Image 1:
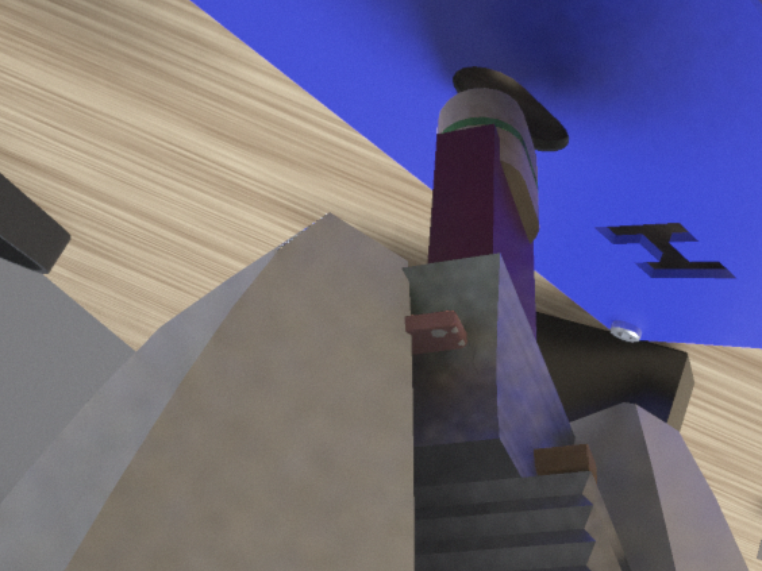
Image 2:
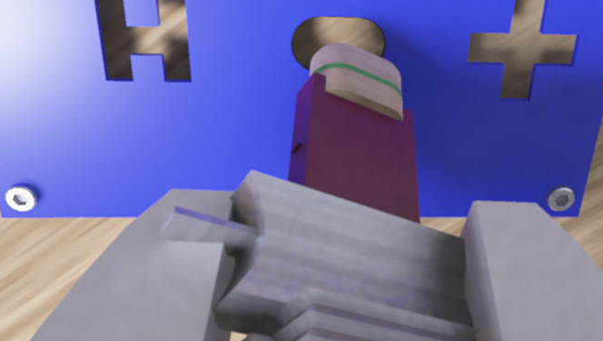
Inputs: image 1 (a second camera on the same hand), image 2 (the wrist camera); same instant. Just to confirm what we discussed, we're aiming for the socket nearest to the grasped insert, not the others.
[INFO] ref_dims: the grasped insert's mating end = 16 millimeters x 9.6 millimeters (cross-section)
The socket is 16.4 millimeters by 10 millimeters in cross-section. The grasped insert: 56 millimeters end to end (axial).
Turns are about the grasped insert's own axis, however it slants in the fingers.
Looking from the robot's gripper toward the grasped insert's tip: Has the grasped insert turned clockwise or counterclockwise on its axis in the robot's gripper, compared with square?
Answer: clockwise
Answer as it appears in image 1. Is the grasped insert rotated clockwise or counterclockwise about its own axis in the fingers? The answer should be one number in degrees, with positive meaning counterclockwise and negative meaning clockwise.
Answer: -27
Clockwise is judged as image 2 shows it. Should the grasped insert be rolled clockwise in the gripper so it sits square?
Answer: no
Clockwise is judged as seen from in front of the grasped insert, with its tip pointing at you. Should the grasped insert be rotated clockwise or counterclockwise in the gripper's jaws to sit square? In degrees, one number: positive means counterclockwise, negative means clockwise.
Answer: -27
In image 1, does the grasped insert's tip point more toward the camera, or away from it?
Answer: away
